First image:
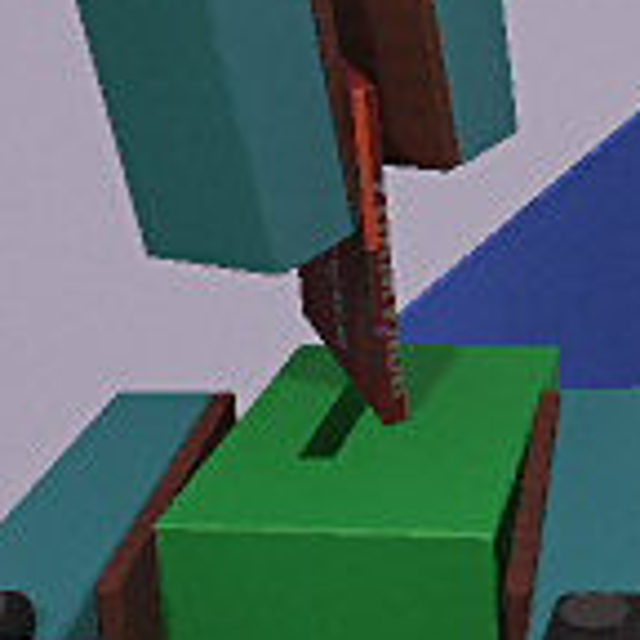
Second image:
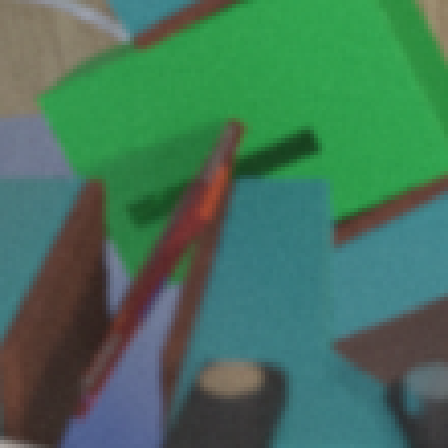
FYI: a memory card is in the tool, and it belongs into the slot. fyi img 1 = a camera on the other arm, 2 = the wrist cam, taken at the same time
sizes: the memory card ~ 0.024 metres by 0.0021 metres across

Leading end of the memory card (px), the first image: (351, 365)
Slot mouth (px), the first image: (351, 403)
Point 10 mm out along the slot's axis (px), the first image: (345, 299)
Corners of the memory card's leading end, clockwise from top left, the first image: (303, 316), (323, 311), (406, 422), (384, 428)
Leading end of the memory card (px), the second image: (187, 207)
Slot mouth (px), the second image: (222, 178)
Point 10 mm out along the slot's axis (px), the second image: (196, 212)
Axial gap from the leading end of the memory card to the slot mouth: 2.0 mm
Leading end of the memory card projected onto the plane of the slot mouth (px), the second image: (192, 200)
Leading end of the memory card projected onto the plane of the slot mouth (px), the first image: (352, 385)
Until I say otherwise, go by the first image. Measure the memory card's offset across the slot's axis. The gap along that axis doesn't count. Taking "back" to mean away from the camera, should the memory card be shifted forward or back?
forward
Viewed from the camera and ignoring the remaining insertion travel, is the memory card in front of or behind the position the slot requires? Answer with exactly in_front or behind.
behind
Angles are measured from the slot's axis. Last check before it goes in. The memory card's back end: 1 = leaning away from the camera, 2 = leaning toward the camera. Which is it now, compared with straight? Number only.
2
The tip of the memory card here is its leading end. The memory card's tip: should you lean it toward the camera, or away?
toward
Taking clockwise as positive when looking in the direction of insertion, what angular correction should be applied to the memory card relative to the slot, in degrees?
32°
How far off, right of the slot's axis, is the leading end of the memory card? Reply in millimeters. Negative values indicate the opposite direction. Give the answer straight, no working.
0.2
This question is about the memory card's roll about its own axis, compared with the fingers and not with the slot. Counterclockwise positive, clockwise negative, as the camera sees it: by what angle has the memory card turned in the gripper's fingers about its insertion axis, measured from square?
-32°
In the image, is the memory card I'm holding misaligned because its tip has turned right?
Yes
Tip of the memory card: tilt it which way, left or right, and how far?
3° to the left
